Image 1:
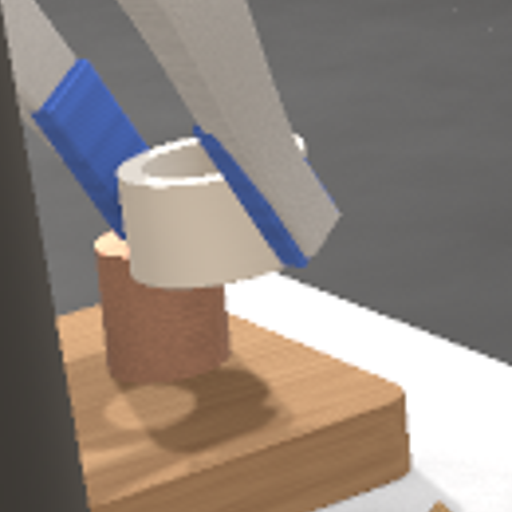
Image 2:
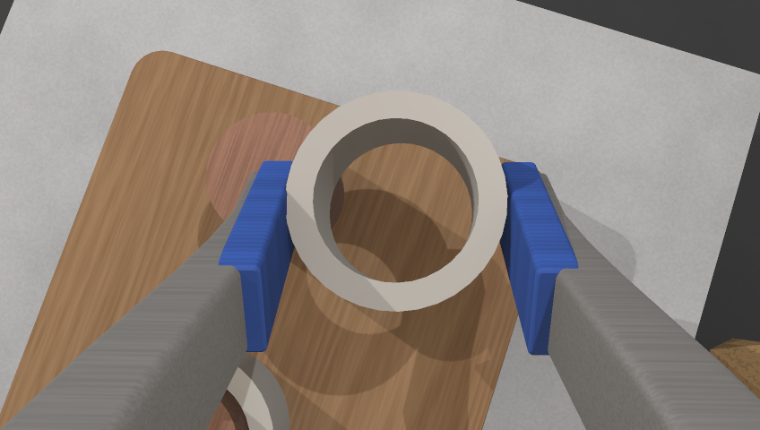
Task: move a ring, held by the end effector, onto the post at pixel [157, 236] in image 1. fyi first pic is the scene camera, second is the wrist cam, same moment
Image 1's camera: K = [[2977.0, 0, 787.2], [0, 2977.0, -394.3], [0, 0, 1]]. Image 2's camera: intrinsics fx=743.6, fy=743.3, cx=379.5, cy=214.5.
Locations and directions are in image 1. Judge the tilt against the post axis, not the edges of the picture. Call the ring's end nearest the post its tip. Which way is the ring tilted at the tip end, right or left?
Right

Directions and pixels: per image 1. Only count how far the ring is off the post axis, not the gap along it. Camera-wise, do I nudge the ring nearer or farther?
farther

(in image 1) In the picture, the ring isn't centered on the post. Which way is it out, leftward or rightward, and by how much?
Rightward, 13 mm
